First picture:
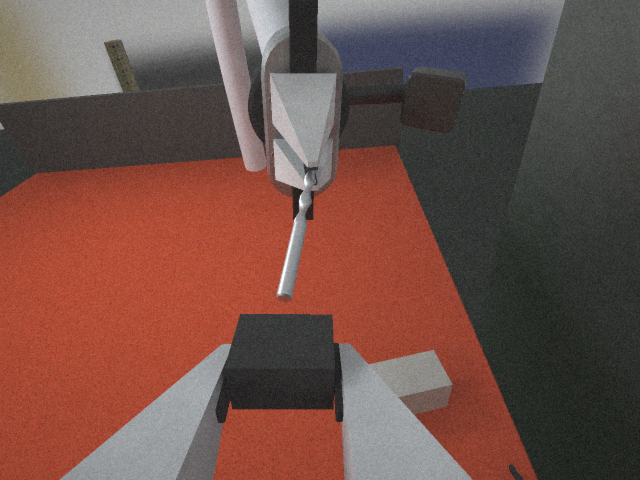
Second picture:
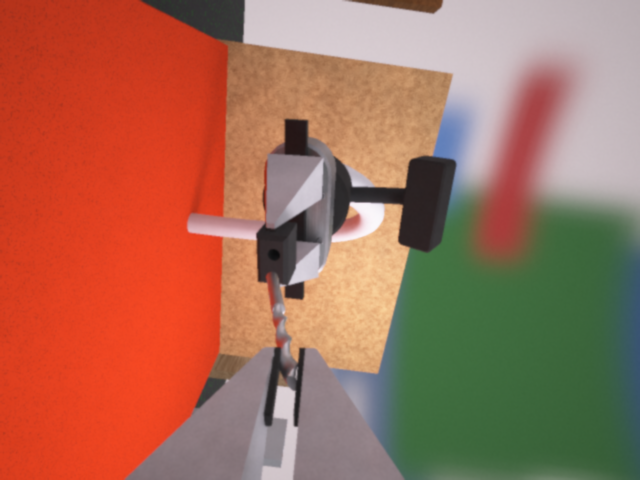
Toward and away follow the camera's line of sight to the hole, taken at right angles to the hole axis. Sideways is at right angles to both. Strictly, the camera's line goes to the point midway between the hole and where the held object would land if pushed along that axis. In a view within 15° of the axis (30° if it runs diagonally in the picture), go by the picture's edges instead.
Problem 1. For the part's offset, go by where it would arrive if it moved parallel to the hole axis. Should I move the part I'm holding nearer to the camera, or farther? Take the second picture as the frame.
I should move it nearer.

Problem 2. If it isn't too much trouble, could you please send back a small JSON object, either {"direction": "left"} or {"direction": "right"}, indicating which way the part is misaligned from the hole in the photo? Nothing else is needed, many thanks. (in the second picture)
{"direction": "right"}

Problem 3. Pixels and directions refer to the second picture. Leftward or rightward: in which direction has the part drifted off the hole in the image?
Rightward

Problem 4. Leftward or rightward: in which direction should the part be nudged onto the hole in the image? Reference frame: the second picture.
Leftward

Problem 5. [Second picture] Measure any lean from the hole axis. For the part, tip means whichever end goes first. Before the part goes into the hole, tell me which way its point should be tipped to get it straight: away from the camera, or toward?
Toward

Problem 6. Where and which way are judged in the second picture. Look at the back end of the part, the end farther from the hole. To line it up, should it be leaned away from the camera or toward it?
Away

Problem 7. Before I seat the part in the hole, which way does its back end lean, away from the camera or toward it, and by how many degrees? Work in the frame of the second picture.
Toward the camera, by 16 degrees.

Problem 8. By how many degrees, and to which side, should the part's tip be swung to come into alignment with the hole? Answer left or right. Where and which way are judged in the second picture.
14 degrees, right

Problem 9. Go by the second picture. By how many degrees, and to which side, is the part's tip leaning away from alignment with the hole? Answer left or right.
14 degrees, left

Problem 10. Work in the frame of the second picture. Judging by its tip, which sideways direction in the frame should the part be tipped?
Right
